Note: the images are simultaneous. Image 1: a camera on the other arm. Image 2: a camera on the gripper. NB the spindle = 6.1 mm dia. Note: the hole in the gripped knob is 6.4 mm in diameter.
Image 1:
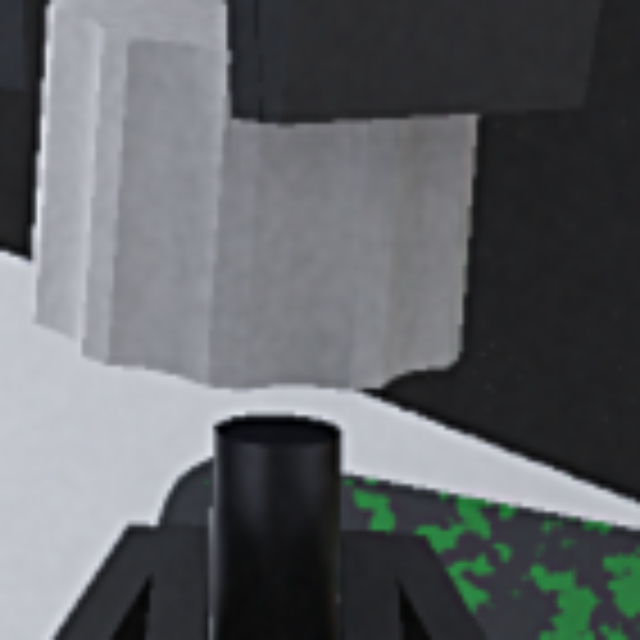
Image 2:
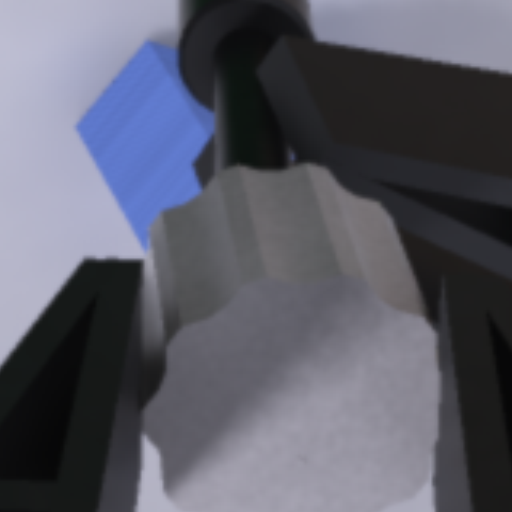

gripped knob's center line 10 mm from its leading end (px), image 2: x=289, y=372
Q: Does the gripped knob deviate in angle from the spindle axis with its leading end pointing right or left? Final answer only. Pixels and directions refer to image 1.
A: left
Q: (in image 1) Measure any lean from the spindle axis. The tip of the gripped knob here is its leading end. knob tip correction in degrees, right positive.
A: 3
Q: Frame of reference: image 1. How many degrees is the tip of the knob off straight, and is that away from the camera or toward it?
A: 5°, away from the camera
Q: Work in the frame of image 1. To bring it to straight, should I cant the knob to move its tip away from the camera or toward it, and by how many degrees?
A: Tip toward the camera, 5°
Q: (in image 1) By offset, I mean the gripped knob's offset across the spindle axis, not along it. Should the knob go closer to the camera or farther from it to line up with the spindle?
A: Farther
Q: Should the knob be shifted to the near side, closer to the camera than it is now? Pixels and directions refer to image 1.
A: No
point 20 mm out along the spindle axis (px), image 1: x=287, y=7
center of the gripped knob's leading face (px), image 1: x=247, y=319
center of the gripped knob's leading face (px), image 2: x=268, y=290
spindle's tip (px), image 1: x=278, y=429
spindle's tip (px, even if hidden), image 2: x=258, y=224
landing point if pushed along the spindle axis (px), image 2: x=265, y=250
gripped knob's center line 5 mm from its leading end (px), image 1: x=254, y=215
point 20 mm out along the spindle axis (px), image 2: x=270, y=382
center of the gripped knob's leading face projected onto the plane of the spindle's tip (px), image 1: x=245, y=437
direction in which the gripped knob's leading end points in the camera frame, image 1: [-0.07, 0.99, 0.09]
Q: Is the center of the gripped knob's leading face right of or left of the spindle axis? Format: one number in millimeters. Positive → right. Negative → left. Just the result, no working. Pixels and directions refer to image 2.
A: +0.4
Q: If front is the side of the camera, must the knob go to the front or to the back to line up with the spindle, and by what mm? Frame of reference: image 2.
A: To the front, 2.2 mm.
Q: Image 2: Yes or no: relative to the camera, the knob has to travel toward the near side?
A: Yes
